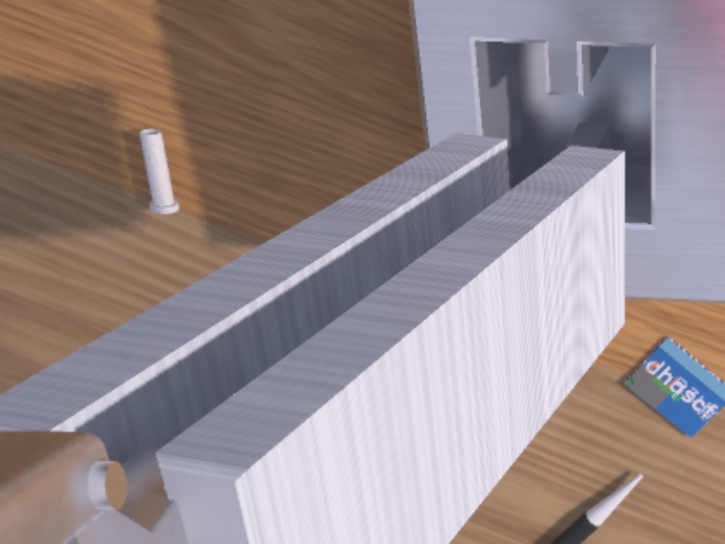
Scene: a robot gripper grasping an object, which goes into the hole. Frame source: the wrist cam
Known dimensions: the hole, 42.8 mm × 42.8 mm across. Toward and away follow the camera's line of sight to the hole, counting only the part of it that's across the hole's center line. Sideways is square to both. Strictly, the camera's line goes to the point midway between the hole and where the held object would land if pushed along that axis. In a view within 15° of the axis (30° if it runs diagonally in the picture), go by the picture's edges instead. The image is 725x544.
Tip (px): (544, 229)
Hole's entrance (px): (566, 137)
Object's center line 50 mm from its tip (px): (448, 312)
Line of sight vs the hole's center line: 18°
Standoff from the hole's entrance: 48.1 mm
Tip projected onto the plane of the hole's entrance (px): (576, 163)
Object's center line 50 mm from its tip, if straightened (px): (498, 324)
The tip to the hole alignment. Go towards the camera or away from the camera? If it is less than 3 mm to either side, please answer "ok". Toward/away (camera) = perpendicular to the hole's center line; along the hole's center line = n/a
Towards
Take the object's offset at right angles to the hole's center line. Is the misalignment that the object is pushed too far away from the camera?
Yes
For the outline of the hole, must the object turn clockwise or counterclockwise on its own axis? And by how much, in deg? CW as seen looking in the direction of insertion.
0°
